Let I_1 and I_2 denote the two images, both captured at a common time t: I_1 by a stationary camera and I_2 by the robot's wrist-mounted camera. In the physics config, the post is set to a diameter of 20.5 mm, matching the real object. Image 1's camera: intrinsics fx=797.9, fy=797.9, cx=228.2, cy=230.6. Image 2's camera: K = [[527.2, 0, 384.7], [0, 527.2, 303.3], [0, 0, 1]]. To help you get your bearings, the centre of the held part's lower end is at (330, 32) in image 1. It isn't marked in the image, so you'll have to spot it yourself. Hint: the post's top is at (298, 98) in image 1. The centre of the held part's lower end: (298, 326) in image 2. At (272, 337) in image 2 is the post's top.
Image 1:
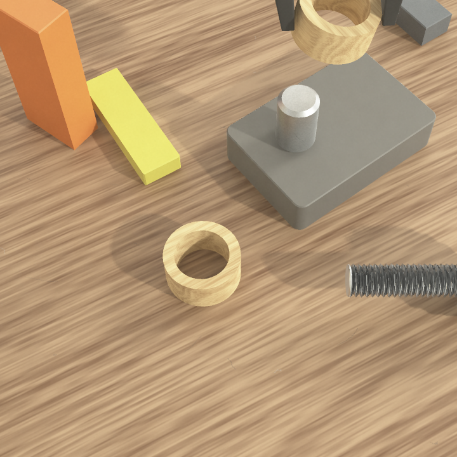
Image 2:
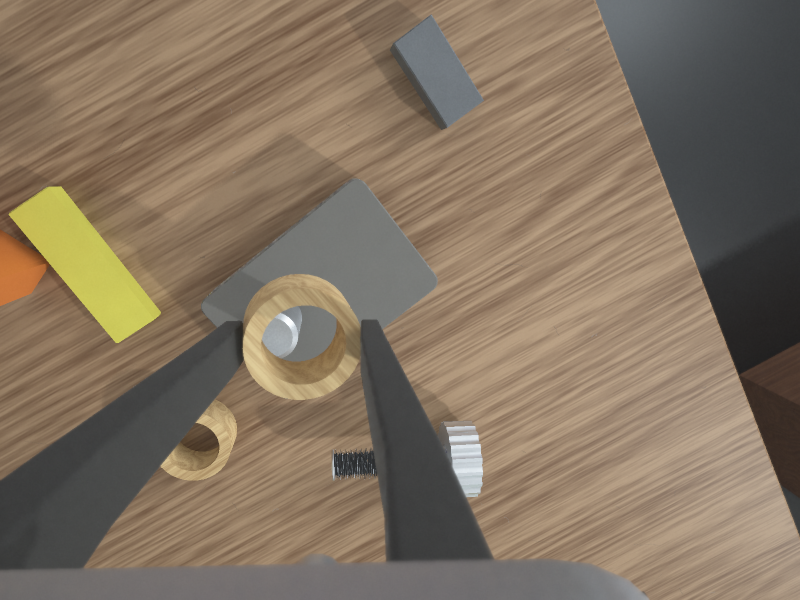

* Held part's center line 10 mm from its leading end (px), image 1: (336, 17)
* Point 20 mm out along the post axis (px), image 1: (301, 69)
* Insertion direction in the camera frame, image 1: [0.02, 0.51, 0.86]
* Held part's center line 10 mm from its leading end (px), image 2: (301, 336)
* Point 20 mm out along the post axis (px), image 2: (266, 353)
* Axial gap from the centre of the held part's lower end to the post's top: 30.1 mm
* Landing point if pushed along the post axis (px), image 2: (303, 304)
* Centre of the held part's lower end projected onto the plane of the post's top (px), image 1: (324, 76)
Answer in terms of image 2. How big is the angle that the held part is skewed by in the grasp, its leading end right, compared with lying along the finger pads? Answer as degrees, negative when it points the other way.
-13
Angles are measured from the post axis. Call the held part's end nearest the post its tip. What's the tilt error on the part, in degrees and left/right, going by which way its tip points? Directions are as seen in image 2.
9° left
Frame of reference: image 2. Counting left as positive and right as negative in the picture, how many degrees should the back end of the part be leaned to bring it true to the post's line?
9°
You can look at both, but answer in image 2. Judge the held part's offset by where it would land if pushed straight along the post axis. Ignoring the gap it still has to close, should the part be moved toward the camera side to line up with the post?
No
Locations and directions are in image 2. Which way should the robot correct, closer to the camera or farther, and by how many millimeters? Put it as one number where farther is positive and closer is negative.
+16.8 mm
